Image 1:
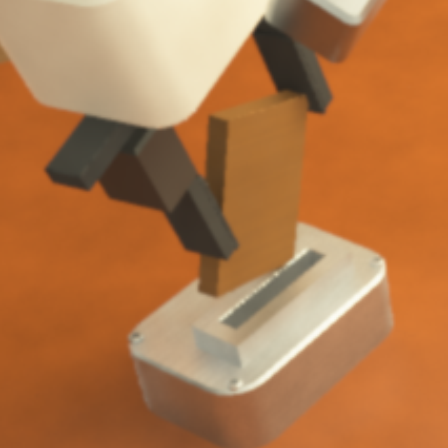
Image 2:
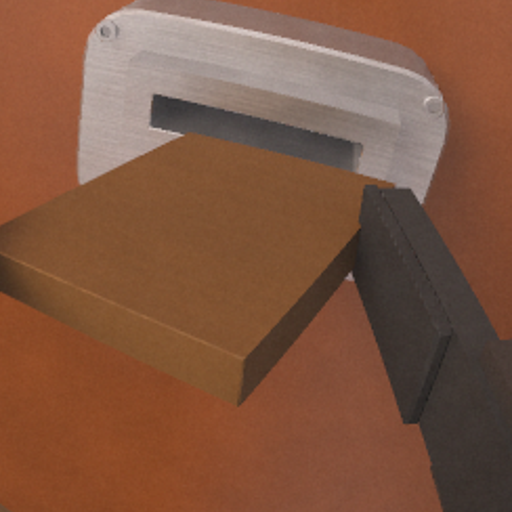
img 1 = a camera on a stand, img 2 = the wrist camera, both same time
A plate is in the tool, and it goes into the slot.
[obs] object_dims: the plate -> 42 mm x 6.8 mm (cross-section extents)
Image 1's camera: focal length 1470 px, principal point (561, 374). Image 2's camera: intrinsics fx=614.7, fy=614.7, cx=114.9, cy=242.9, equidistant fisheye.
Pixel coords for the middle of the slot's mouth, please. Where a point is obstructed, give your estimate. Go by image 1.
(273, 287)
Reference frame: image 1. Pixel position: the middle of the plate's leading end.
(247, 275)
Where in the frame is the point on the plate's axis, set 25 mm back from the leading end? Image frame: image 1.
(253, 198)
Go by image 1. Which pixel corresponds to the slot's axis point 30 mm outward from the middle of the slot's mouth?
(257, 209)
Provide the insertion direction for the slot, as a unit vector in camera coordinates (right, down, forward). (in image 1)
[0.03, 0.74, 0.68]
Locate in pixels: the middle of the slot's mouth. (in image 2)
(254, 134)
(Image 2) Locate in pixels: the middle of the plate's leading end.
(285, 172)
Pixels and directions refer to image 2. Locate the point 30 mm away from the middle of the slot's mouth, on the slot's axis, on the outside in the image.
(228, 205)
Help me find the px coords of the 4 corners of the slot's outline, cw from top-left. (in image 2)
(153, 94), (364, 145), (354, 178), (149, 127)
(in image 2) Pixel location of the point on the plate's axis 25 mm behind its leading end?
(215, 222)
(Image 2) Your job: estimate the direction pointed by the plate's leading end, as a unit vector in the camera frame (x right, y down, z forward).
[0.63, -0.40, 0.67]
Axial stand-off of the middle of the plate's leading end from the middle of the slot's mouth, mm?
9.0 mm
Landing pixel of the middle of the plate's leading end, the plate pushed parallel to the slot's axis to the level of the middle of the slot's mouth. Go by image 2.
(289, 153)
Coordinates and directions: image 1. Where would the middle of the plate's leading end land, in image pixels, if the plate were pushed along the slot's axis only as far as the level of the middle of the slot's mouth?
(252, 298)
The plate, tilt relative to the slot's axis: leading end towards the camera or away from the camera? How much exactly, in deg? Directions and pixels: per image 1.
14° towards
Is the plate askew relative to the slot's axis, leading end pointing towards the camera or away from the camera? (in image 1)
towards
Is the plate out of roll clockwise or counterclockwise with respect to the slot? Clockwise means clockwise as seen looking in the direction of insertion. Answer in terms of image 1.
counterclockwise
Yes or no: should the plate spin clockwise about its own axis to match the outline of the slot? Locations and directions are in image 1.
yes
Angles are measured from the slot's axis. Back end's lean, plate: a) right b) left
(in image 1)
a
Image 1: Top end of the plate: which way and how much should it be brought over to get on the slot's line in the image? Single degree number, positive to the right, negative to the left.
-15°
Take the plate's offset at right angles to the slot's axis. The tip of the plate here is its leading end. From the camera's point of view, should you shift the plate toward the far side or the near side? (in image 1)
The far side
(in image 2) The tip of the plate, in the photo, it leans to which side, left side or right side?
right
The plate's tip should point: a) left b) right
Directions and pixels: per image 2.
a
